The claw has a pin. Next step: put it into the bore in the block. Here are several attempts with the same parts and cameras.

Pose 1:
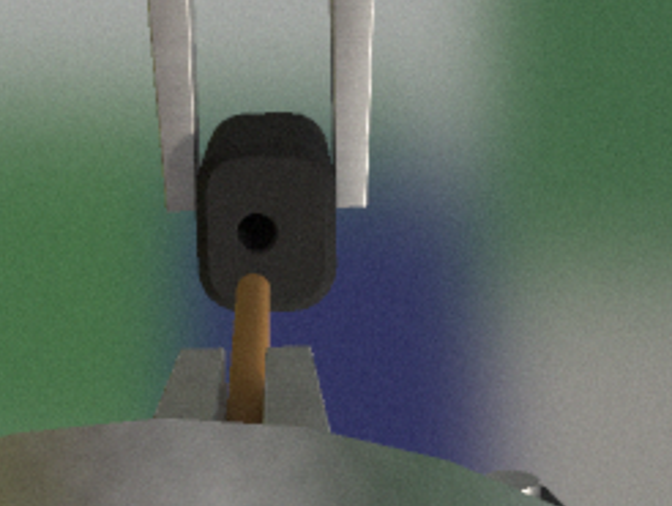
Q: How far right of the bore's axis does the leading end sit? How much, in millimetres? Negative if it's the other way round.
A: 0.0
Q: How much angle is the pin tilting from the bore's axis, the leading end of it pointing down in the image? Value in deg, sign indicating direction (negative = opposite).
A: -4

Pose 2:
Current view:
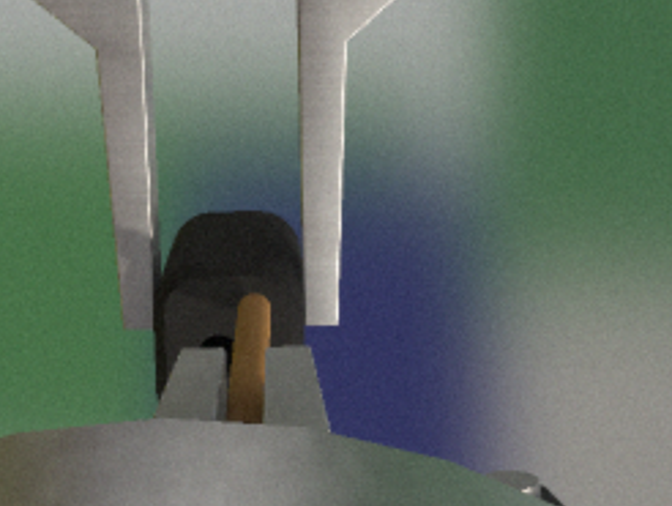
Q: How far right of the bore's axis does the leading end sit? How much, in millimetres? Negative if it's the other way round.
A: 4.4
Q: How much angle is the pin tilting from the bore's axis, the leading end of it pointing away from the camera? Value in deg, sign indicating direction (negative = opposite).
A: 0

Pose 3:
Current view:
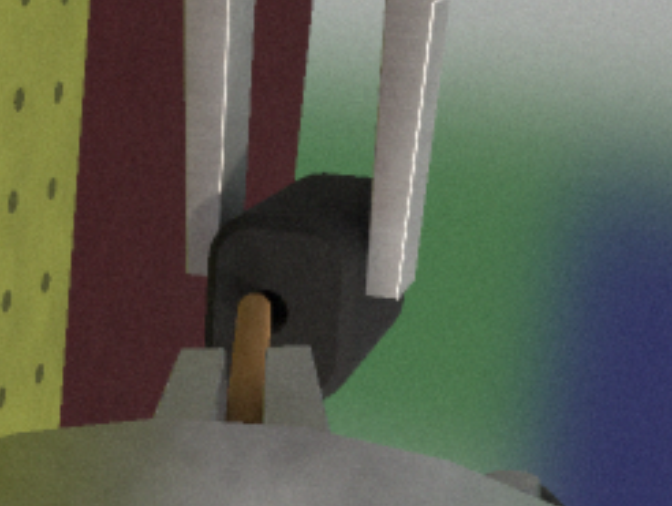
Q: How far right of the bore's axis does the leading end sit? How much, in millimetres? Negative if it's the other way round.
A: -1.4
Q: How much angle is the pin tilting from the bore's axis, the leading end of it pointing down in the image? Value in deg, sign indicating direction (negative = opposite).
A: 0

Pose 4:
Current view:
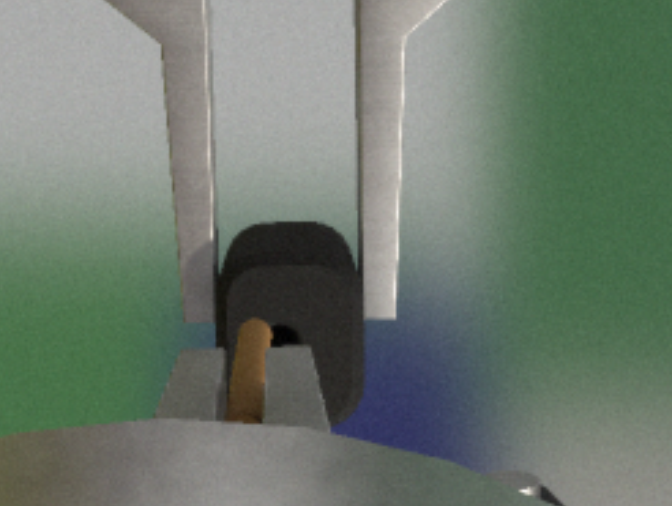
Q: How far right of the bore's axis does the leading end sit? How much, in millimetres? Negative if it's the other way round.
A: -3.4
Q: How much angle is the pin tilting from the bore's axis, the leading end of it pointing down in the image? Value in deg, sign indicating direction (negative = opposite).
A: 0

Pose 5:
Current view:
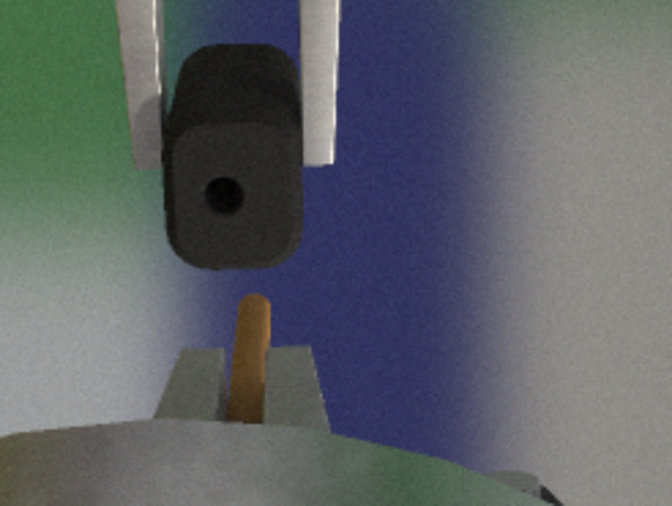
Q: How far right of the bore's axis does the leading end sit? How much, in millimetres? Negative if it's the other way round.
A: 6.0
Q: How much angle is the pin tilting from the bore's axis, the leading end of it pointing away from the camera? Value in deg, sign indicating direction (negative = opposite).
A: 10

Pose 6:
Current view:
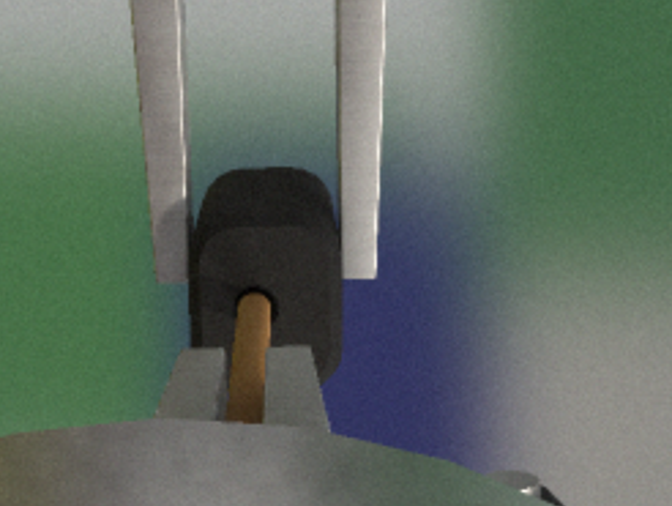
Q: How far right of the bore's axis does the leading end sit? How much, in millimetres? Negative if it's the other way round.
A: 0.0
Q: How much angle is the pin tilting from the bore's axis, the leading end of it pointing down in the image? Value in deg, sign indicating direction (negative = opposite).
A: 0

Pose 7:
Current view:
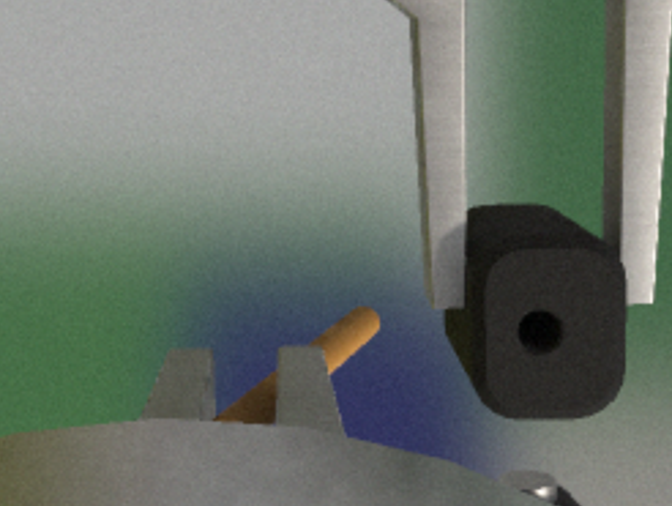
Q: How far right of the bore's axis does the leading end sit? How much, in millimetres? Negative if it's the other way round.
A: -25.1
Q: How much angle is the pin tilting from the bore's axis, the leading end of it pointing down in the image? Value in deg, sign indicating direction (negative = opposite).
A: -2
